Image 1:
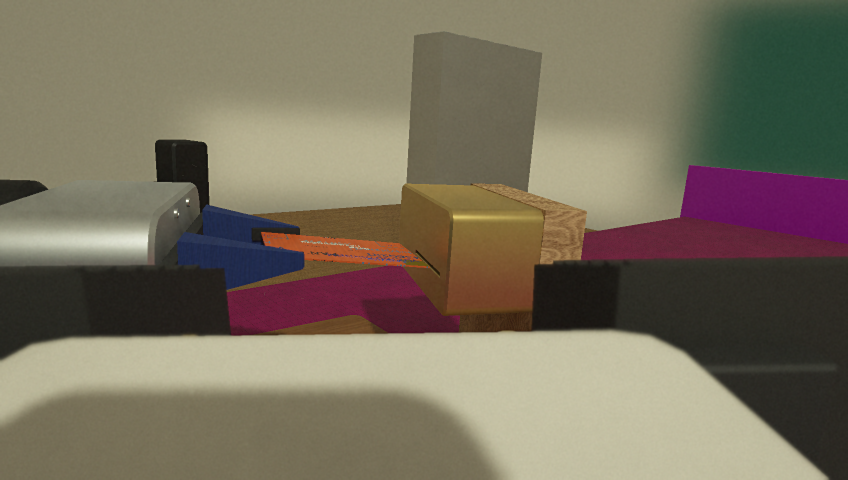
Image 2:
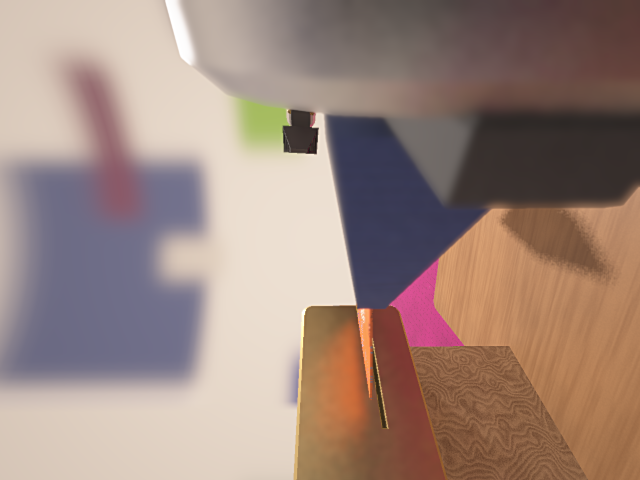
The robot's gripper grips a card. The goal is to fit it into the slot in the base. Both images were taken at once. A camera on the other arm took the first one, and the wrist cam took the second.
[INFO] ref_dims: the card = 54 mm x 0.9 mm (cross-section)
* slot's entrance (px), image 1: (426,262)
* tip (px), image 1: (413,254)
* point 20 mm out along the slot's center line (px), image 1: (395,262)
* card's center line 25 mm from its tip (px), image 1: (373,251)
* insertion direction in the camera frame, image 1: [0.96, 0.00, 0.27]
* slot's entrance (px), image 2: (374,365)
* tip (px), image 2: (362,345)
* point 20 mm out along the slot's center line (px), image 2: (380,346)
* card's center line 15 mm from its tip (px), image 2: (362,326)
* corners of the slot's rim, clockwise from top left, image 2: (365,321), (368,321), (386,426), (382,426)
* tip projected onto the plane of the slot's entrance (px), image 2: (360,355)
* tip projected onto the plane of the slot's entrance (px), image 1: (430,254)

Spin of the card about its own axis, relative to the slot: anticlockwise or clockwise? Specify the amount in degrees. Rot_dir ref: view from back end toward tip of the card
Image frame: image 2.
0.0°

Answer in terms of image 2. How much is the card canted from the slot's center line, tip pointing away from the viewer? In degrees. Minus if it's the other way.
-3.0

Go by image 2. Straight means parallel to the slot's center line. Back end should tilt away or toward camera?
toward

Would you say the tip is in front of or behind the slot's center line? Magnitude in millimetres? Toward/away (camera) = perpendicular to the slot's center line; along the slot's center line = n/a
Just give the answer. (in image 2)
3 mm behind

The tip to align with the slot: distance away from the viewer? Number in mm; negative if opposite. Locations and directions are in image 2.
-3

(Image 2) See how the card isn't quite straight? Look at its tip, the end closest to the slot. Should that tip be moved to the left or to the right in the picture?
Left

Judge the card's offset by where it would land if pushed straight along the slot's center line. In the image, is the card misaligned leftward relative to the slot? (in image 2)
Yes

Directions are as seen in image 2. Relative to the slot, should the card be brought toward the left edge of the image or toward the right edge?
It should be brought toward the right edge.
